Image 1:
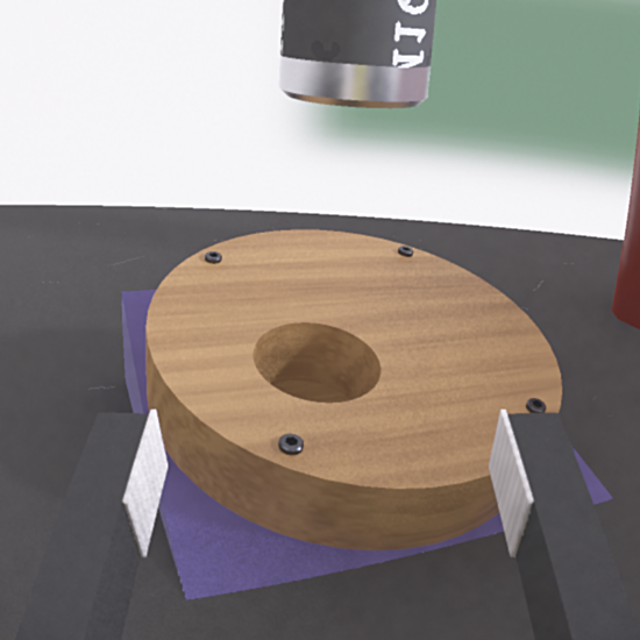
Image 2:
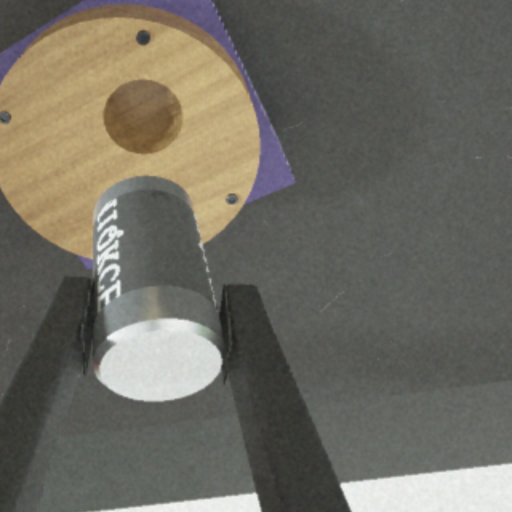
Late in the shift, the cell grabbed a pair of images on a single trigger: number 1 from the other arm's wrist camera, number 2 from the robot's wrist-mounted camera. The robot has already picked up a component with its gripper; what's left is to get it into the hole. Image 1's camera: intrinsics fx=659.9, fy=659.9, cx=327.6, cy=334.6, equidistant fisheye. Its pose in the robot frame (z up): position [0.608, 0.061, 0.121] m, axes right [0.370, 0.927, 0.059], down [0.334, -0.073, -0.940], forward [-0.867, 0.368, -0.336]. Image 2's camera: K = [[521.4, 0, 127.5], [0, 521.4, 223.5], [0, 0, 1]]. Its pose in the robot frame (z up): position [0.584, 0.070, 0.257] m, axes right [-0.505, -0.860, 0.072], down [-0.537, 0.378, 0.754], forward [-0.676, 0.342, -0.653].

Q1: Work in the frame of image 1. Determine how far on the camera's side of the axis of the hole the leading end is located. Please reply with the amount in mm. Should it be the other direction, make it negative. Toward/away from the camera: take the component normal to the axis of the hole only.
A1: -4
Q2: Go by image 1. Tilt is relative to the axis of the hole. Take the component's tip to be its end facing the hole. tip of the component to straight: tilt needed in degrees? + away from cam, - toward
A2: +6.3°
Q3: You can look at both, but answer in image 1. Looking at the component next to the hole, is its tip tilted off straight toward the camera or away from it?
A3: Its tip is tilted off toward the camera.
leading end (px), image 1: [352, 97]
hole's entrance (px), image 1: [317, 359]
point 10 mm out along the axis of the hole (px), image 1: [322, 334]
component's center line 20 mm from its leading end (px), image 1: [357, 22]
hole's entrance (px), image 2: [142, 118]
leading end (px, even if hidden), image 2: [143, 213]
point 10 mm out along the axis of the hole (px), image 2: [141, 126]
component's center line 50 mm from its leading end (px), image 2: [154, 315]
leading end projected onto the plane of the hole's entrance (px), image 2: [151, 124]
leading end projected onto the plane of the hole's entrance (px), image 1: [306, 350]
